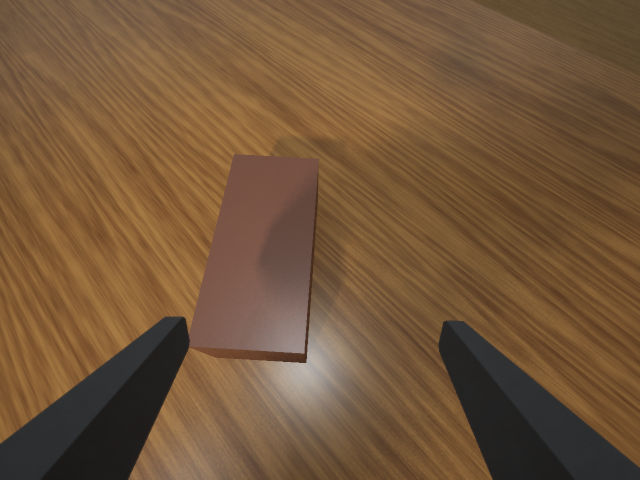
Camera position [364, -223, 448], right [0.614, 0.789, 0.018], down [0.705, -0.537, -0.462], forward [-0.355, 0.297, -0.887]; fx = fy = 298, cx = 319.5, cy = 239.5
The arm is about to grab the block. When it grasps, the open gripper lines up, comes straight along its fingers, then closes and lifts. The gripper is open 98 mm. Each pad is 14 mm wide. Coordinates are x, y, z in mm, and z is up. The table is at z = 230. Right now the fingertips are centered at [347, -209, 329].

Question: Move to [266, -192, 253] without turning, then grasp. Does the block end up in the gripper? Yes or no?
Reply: Yes

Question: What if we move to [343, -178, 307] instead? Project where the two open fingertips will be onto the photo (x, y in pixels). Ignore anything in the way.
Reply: [260, 291] and [459, 294]

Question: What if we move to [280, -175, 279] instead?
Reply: [218, 228] and [369, 231]

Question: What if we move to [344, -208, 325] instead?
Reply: [191, 323] and [433, 326]

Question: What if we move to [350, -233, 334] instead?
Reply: [123, 377] and [405, 381]

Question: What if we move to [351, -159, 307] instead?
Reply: [301, 282] and [496, 285]

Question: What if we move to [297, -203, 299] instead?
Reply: [177, 258] and [358, 261]

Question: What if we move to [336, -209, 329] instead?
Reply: [175, 307] and [419, 310]
